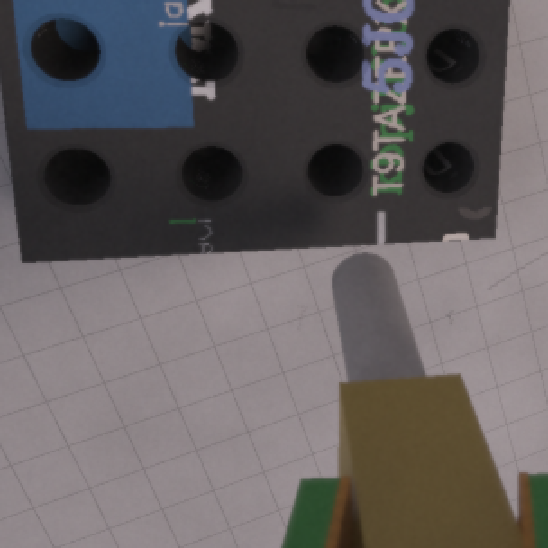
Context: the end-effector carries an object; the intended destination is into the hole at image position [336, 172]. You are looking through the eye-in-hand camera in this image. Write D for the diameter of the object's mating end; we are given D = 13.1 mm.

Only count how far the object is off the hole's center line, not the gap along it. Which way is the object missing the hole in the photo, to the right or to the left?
It's missing it to the left.
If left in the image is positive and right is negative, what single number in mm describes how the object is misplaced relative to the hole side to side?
+4.1 mm
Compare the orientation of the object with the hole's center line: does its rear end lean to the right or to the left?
left
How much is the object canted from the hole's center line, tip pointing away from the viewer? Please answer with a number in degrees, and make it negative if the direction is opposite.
-2
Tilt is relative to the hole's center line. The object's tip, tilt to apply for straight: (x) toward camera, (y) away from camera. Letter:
y
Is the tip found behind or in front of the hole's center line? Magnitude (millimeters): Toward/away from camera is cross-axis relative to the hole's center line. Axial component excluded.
10.3 mm behind
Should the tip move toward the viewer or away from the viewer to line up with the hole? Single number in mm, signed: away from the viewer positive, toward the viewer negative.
-10.3
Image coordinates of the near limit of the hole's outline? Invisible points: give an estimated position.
[325, 147]
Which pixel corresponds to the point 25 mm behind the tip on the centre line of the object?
[377, 341]
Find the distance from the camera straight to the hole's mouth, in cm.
23.1 cm
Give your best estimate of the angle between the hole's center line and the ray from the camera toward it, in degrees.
18
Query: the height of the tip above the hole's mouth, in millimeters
42.4
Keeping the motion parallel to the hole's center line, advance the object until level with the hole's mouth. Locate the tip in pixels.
[336, 214]
